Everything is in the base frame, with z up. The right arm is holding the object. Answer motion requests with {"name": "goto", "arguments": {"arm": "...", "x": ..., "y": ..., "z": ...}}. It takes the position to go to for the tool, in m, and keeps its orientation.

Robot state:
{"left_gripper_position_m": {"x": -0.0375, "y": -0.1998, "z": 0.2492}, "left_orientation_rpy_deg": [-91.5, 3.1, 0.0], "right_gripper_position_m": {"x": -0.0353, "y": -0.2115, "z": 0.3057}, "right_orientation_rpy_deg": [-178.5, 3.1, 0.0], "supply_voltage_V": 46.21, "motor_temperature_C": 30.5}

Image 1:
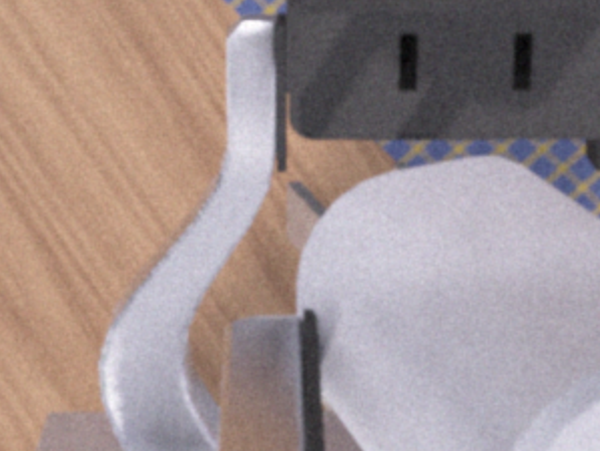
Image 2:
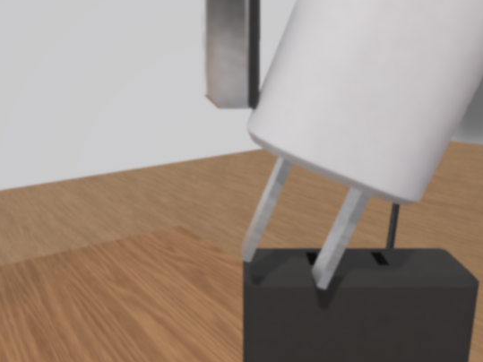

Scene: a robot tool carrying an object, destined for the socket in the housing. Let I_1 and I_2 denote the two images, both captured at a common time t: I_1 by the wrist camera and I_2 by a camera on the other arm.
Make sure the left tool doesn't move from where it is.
{"name": "goto", "arguments": {"arm": "left", "x": -0.0375, "y": -0.1998, "z": 0.2492}}
